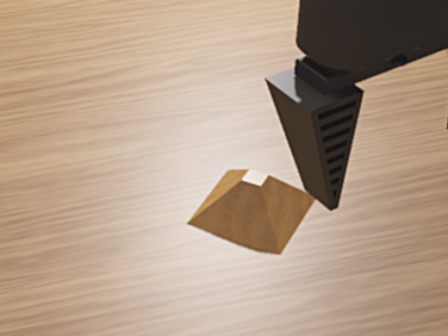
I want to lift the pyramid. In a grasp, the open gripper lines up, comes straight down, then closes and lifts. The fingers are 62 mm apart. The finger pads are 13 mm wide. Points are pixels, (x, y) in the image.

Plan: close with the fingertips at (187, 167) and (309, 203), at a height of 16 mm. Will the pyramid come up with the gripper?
No
